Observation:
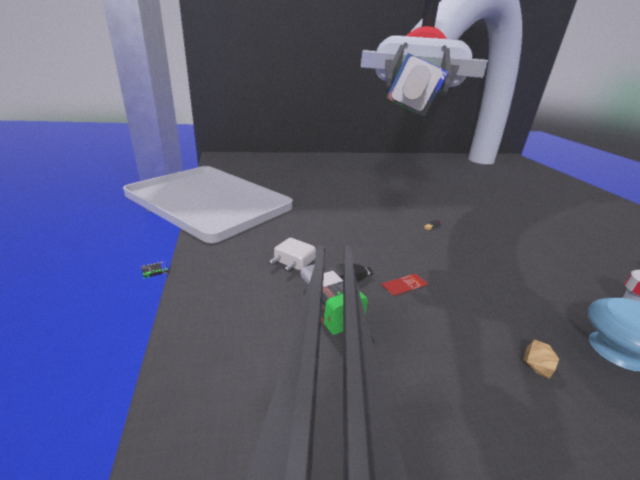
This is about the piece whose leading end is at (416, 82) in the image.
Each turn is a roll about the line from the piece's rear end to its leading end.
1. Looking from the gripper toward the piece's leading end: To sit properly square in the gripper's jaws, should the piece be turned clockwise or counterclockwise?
clockwise
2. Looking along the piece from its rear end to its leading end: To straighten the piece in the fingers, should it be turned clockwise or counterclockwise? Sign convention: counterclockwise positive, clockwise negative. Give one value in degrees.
-18
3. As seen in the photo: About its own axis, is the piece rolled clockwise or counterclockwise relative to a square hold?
clockwise
